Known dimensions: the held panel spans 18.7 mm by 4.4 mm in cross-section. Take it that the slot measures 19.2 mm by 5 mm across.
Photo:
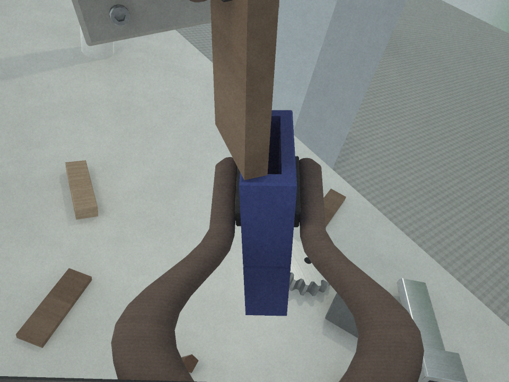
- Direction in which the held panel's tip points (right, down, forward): [-0.03, 0.73, 0.68]

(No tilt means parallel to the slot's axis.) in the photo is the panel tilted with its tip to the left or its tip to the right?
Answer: left
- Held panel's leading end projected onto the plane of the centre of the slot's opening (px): (239, 149)
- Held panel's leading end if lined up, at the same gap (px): (268, 141)
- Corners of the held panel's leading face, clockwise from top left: (215, 124), (235, 121), (267, 176), (244, 181)

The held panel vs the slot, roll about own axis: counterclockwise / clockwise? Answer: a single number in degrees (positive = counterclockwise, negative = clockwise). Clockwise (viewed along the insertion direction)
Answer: 22

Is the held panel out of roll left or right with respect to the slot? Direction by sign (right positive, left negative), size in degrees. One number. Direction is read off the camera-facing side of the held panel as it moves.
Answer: 22

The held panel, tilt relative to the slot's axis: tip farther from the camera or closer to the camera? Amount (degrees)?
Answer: 1° closer
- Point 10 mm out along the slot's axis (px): (269, 98)
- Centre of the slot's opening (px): (268, 142)

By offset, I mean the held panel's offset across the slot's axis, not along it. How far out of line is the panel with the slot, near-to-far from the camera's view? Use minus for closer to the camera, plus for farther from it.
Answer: -2.2 mm

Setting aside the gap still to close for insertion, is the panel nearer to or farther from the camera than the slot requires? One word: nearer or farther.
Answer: nearer
